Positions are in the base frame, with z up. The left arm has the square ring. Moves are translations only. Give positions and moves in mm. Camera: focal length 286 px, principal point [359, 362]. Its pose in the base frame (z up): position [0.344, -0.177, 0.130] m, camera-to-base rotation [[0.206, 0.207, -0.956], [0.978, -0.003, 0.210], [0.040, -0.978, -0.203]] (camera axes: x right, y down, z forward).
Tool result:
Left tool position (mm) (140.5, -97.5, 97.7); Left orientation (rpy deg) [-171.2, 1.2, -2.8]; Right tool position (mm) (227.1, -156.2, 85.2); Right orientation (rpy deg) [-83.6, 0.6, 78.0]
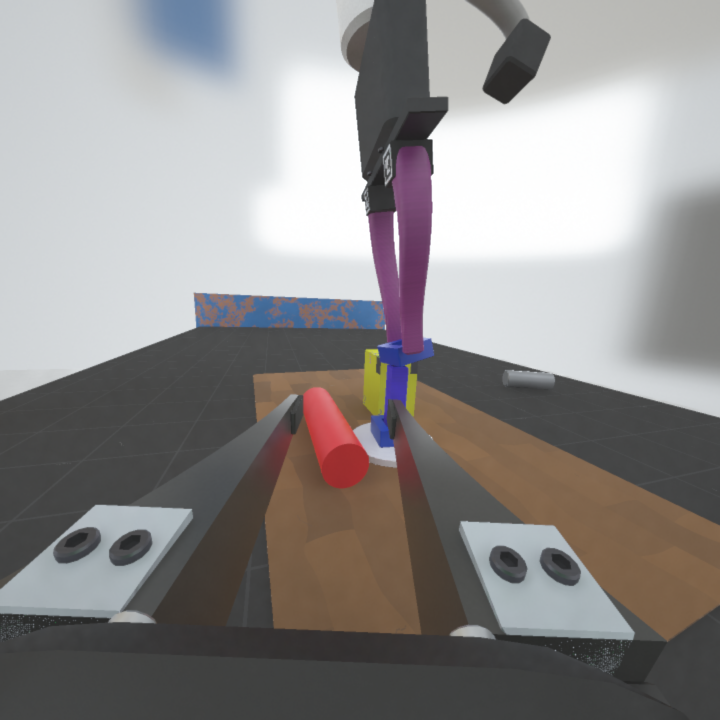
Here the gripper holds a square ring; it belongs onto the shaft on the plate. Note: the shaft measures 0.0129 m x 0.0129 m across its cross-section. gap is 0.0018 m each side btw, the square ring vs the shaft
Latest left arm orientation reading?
[-171.2, 1.2, -2.8]
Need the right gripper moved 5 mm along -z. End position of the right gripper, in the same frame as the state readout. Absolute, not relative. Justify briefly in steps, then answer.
Now at (227.1, -156.2, 85.2)
Move by (0.0, 0.0, -5.0)
x: 227.1 + 0.0 = 227.1
y: -156.2 + 0.0 = -156.2
z: 85.2 - 5.0 = 80.2
Answer: (227.1, -156.2, 80.2)
